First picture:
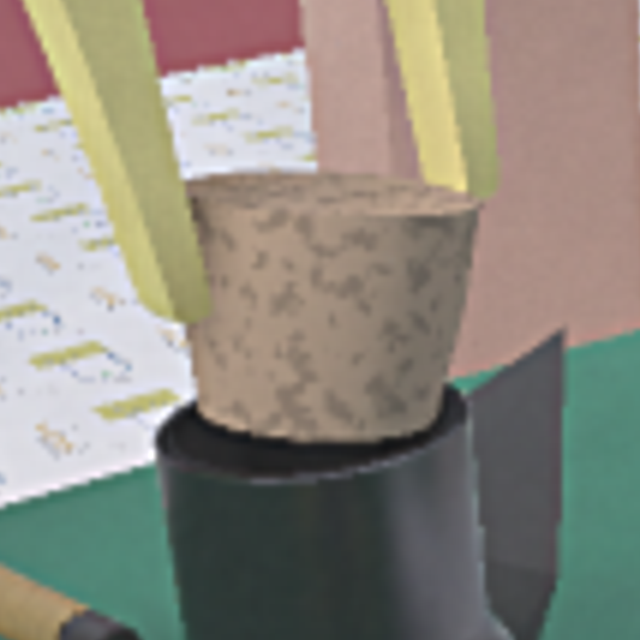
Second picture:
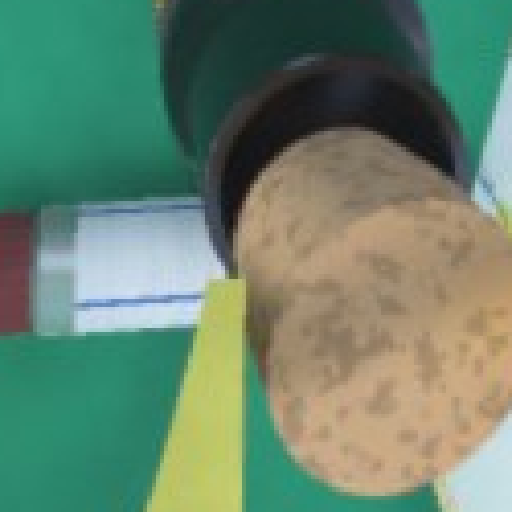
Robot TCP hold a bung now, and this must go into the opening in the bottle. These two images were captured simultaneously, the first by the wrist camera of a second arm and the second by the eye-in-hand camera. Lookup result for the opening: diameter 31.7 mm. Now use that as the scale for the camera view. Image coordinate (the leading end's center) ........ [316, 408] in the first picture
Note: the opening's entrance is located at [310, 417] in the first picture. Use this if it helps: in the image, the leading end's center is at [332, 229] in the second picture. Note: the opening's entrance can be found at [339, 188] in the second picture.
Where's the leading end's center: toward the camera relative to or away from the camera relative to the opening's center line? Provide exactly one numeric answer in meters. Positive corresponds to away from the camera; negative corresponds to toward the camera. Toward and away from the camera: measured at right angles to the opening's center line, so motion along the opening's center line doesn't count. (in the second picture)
0.0034
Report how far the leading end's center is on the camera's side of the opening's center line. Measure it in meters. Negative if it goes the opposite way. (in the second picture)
-0.0034
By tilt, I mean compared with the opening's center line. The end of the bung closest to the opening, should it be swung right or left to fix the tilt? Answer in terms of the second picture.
It should be swung right.
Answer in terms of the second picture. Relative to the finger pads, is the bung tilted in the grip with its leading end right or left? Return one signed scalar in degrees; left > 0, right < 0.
18
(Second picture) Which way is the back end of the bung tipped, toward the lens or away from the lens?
Away from the lens
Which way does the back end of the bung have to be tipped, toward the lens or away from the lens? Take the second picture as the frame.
Toward the lens
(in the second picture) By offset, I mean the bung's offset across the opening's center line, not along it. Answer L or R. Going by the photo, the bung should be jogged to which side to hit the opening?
R
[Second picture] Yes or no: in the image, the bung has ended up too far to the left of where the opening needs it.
Yes
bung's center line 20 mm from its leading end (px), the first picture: [326, 229]
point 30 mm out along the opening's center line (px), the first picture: [282, 158]
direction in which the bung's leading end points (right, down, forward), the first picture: [-0.08, 0.94, 0.32]
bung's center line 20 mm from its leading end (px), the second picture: [393, 324]
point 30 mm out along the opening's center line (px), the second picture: [388, 335]
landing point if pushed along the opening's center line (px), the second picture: [329, 218]
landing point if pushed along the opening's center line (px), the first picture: [319, 429]
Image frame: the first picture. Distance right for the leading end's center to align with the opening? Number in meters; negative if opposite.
-0.0008
